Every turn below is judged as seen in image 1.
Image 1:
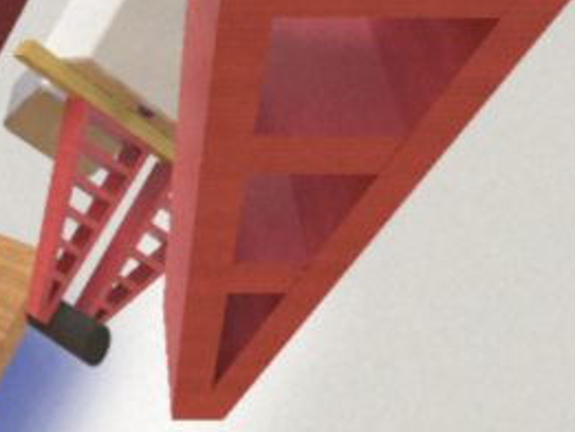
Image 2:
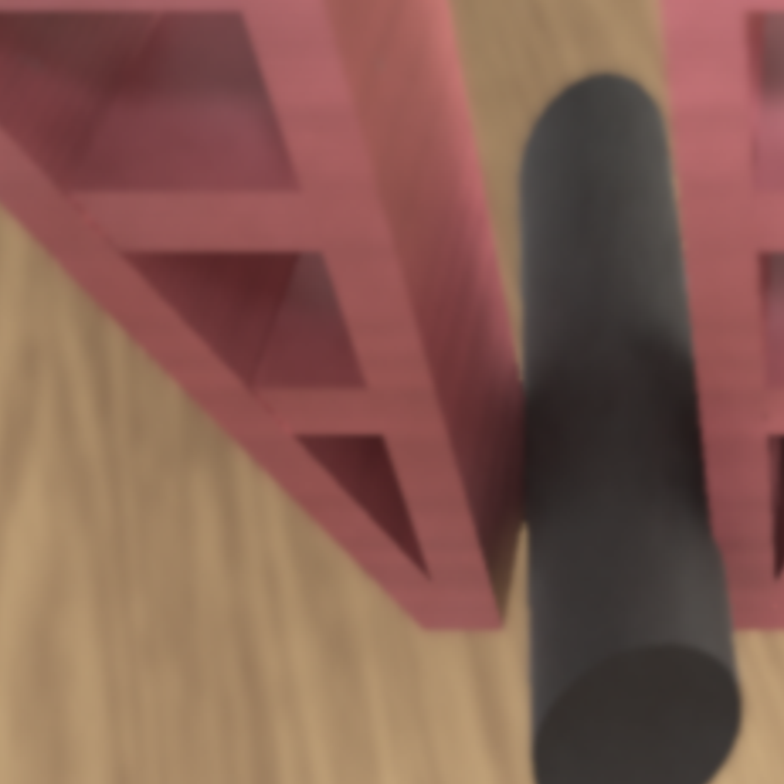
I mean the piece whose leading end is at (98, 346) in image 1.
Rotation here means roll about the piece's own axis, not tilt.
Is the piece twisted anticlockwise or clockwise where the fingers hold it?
Anticlockwise
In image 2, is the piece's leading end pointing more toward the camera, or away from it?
Away
